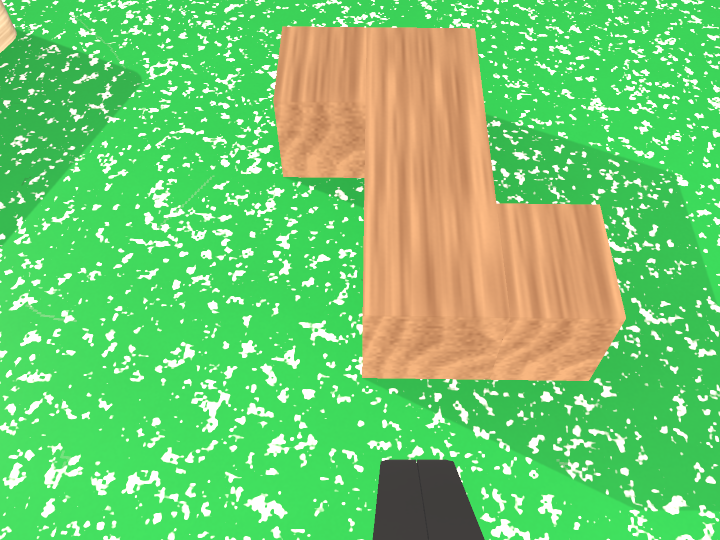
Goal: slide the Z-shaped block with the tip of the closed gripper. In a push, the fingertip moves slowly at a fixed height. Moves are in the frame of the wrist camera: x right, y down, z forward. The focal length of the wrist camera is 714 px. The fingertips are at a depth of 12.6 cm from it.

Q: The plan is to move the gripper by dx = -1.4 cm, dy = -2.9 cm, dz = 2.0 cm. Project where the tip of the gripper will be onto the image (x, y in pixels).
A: [340, 297]

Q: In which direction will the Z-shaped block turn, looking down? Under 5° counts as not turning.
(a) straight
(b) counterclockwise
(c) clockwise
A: c

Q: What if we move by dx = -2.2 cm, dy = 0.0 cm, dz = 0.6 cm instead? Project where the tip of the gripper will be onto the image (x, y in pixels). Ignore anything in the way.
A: [294, 459]
